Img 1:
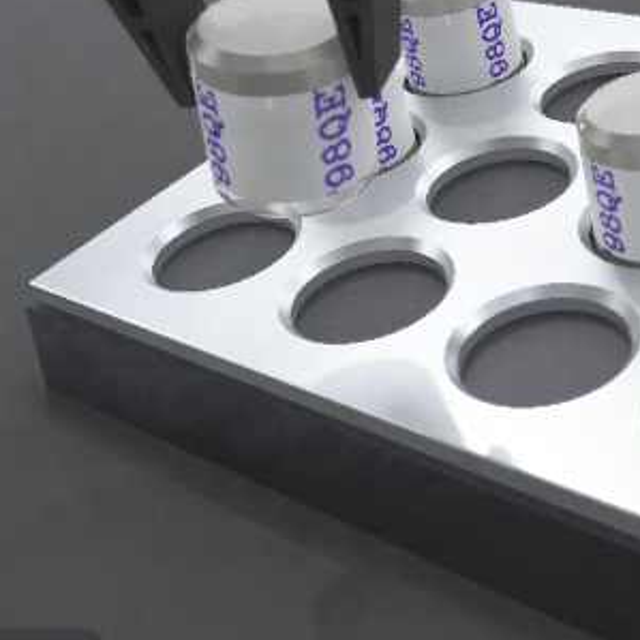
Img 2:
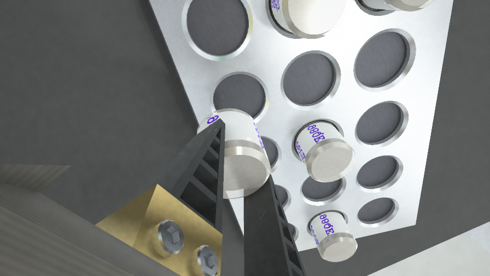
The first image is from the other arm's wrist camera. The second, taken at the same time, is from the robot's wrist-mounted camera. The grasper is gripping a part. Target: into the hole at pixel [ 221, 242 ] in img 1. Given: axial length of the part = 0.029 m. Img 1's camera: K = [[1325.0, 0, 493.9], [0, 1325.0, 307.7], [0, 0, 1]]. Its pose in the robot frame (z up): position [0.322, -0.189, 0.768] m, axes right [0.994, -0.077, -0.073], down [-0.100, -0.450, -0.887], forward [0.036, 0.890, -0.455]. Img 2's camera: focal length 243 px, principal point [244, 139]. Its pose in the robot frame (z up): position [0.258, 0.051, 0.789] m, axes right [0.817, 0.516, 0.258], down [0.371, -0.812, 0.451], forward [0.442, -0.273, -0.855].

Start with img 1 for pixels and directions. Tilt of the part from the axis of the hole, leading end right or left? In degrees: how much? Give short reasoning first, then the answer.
Leading end at [297, 178]
20 mm back along its center line: [281, 71]
If it were straight, that would be at [262, 70]
The difference has a component of 17.2 px right
At about 6.37 px/mm, that's 17.2 / 6.37 = 2.7 mm
Its rear end leans asin(2.7 / 20) = 8° that way, so its leading end points left
=> 8 degrees left
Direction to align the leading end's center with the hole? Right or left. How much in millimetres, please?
16.8 mm left
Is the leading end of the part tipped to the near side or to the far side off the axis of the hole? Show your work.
If it were straight, the part would be seen about 63° from end-on
It's seen about 57° from end-on
Its rear end leans 63 - 57 = 6° to the near side, so its leading end points to the far side
=> Far side
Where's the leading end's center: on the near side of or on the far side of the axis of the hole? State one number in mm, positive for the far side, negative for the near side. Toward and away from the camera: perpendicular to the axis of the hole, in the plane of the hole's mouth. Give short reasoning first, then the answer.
Leading end at [297, 178], hole at [221, 242]
Gap along the axis ≈ 28.5 mm
Pushed straight in, it lands at [340, 314]
Its miss has a component of 105.6 px to the near side
Scale that way ≈ 2.74 px/mm
Offset = 105.6 / 2.74 = 38.5 mm
=> -38.5
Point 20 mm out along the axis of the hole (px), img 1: [189, 157]
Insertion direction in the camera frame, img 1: [0.19, 0.80, 0.57]
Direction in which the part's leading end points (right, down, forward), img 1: [0.03, 0.78, 0.63]
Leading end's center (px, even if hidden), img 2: [226, 131]
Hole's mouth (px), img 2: [217, 24]
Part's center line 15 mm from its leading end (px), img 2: [230, 153]
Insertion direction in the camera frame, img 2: [-0.08, -0.51, 0.86]
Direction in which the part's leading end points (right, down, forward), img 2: [-0.17, -0.62, 0.77]
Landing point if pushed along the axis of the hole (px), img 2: [226, 107]
